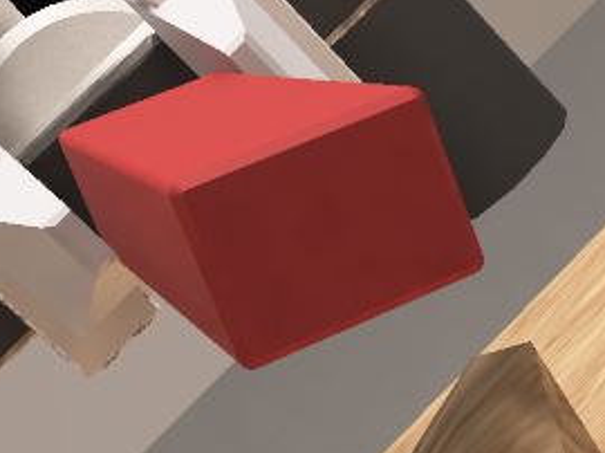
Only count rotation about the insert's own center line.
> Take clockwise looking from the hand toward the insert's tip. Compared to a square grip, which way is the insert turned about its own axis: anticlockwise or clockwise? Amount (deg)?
anticlockwise, 22.6 deg
